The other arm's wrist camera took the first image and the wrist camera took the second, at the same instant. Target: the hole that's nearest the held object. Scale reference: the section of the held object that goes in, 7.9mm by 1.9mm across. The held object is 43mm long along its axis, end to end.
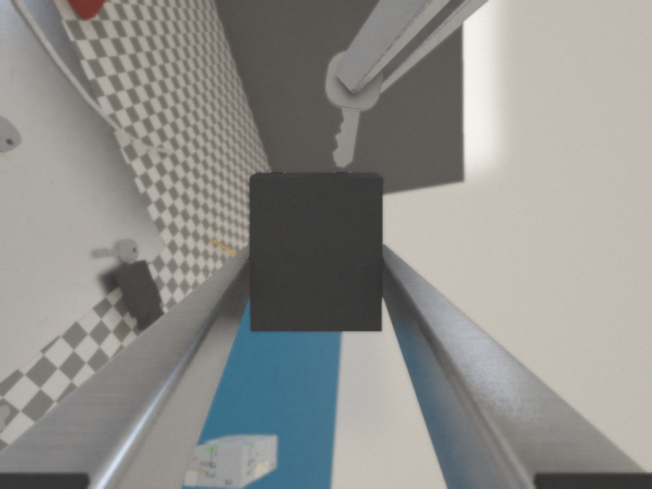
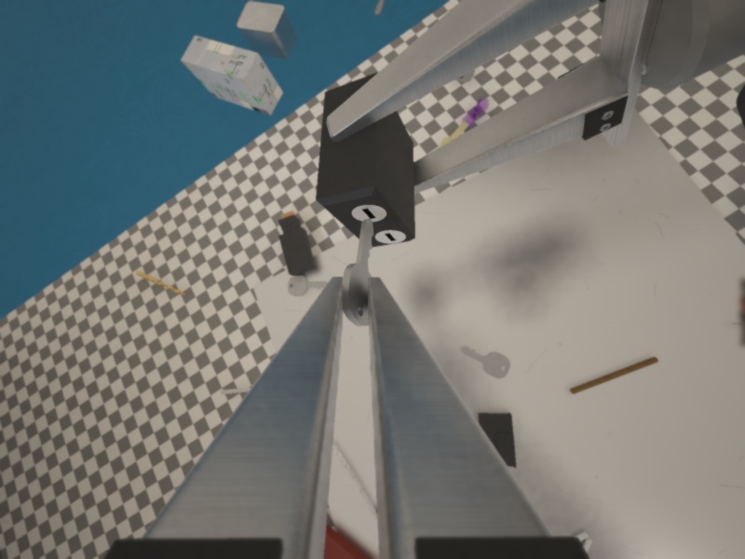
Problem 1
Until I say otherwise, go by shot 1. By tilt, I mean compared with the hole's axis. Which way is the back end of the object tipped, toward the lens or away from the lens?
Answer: Away from the lens
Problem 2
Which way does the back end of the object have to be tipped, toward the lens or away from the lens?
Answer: Toward the lens
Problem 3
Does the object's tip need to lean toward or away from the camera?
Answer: It needs to lean away from the camera.
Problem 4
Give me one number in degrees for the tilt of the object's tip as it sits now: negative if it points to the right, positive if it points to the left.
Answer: +9°
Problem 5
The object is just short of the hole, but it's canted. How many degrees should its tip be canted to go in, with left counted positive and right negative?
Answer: -9°
